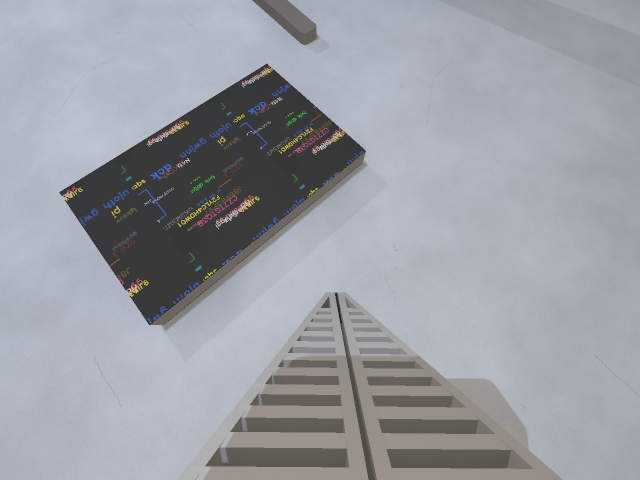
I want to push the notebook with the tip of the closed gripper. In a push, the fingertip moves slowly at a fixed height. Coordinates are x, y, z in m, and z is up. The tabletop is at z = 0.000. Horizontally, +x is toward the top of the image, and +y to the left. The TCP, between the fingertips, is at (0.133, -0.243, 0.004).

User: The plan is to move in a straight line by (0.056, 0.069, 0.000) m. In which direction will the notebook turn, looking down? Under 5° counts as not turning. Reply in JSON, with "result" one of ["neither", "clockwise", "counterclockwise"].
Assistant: {"result": "clockwise"}

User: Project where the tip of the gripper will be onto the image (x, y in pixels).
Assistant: (216, 205)

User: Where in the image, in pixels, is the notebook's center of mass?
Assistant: (222, 176)

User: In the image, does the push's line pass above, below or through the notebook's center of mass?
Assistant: Below it
